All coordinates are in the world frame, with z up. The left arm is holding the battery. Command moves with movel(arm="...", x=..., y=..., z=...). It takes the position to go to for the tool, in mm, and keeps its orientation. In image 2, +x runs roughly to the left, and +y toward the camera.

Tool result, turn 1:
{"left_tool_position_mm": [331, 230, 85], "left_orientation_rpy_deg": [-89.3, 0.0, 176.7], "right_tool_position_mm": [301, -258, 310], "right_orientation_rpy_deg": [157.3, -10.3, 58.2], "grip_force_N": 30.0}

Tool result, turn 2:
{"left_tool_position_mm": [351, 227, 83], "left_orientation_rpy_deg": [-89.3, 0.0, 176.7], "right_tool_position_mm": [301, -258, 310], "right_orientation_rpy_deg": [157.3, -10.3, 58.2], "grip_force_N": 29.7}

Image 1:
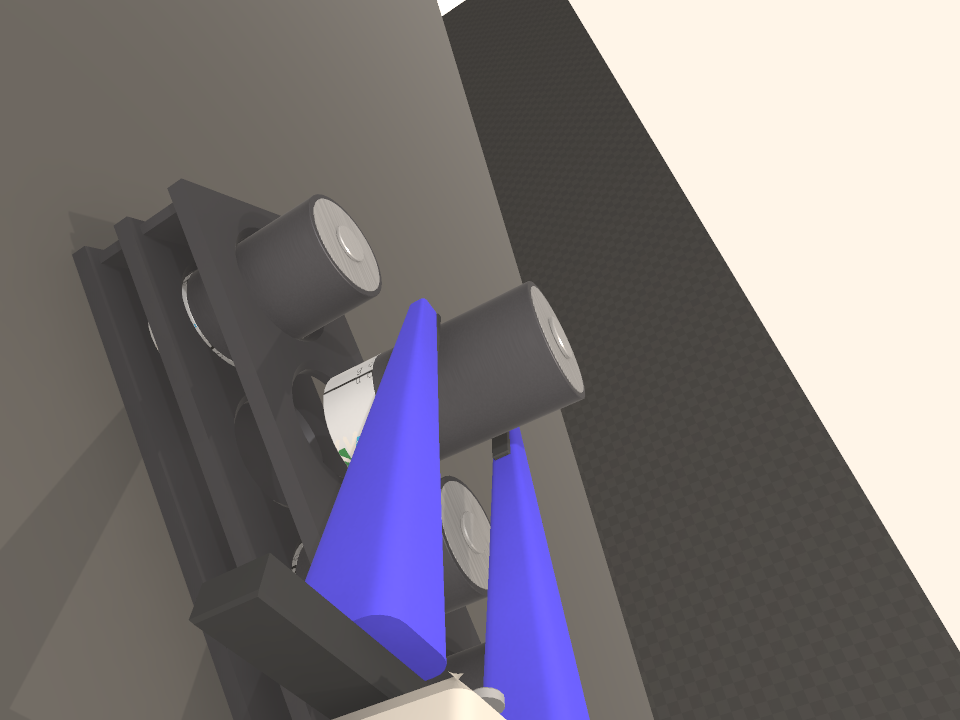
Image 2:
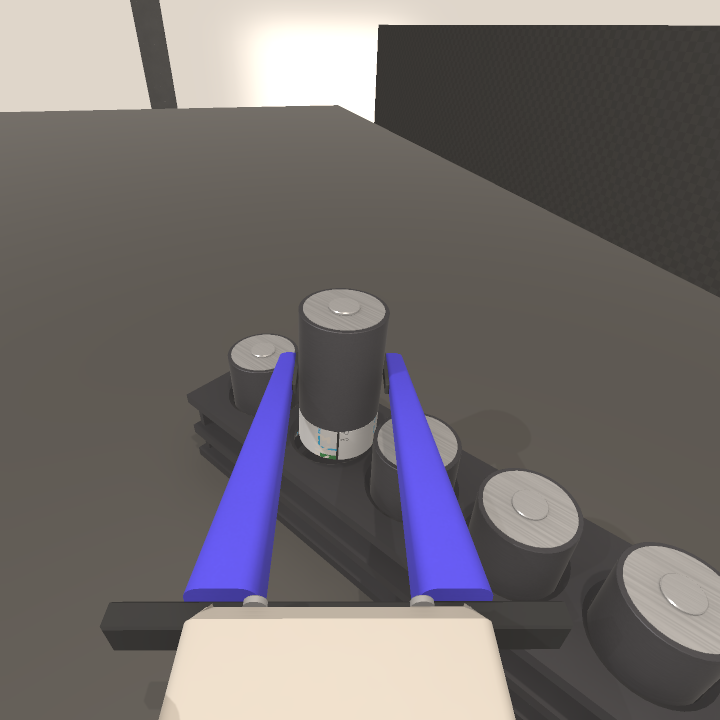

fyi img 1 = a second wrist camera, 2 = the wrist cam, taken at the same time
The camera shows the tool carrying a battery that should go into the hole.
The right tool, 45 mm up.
movel(arm="right", x=301, y=-258, z=355)

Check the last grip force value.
29.7 N

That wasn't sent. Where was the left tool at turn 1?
[331, 230, 85]

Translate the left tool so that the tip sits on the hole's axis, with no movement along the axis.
movel(arm="left", x=353, y=221, z=83)
